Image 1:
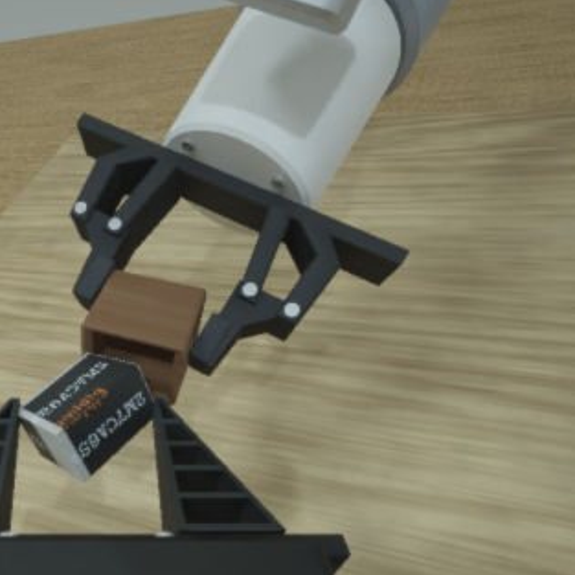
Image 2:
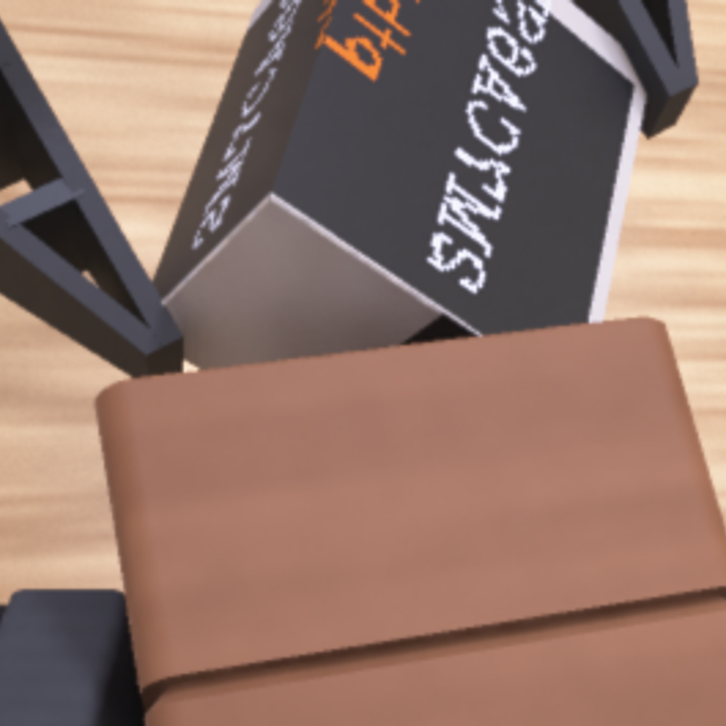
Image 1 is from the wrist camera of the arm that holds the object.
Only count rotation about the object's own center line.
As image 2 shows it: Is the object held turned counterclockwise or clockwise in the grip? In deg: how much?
35 deg clockwise
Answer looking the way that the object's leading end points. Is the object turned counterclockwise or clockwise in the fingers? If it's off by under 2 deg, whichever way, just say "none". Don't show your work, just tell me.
Counterclockwise
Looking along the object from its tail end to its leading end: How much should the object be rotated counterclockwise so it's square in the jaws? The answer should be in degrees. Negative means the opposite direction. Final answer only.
-35
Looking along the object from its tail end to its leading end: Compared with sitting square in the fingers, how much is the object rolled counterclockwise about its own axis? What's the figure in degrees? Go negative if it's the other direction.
+35
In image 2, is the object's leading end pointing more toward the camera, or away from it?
Toward
